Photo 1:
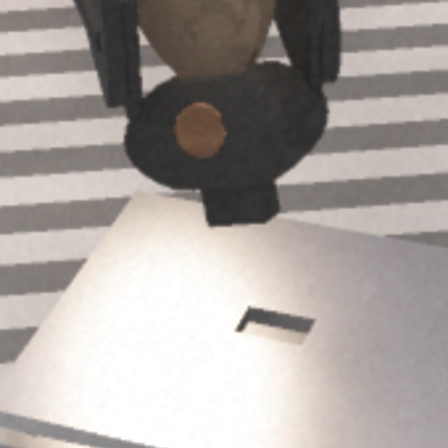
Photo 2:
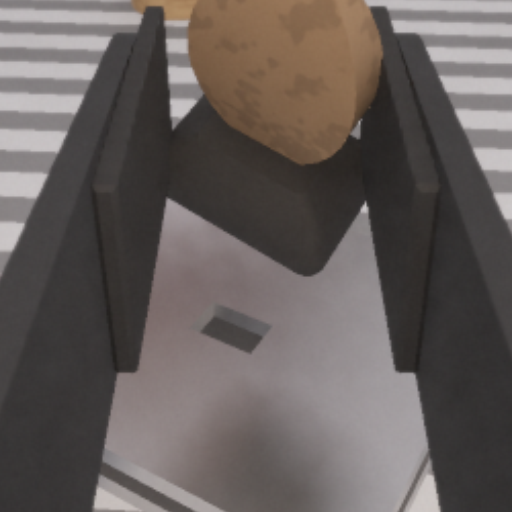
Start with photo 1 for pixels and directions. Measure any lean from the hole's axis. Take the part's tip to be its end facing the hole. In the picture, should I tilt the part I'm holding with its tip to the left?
Yes
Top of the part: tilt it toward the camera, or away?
Toward
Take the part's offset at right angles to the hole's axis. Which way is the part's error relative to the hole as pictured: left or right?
Left
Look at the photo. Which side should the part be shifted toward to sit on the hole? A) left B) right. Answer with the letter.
B
